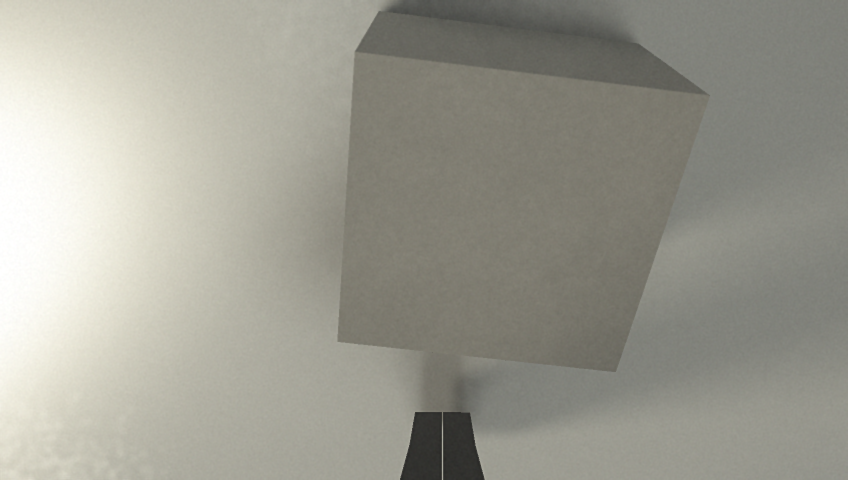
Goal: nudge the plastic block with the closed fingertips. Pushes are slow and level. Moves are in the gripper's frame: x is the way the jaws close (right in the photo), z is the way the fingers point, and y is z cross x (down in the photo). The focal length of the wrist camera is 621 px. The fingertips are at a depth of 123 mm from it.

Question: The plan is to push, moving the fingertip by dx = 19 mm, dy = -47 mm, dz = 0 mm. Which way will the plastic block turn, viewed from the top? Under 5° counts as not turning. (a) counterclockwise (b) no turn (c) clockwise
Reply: a
